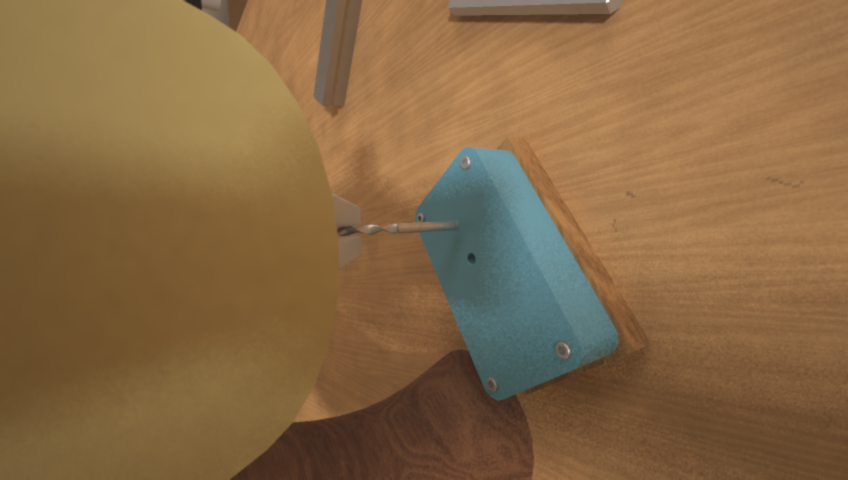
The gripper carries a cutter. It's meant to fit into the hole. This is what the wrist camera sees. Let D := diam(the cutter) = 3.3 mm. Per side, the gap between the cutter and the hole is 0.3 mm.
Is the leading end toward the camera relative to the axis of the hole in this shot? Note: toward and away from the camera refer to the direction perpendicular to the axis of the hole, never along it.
No
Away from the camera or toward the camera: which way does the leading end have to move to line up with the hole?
Toward
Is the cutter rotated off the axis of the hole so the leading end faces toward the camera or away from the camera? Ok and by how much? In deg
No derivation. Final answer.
Toward, 10°
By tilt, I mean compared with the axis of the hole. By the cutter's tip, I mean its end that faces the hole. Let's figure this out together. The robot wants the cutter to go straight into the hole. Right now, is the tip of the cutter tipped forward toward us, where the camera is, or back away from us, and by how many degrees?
Forward toward us, 10 degrees.
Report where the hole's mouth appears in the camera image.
(471, 259)
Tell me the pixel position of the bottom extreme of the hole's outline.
(471, 264)
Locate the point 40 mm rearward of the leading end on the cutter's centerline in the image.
(344, 231)
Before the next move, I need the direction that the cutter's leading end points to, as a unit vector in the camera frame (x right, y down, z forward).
[0.90, -0.06, 0.43]
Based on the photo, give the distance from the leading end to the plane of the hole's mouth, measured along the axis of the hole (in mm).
2 mm
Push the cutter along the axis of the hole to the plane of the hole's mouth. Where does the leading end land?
(462, 225)
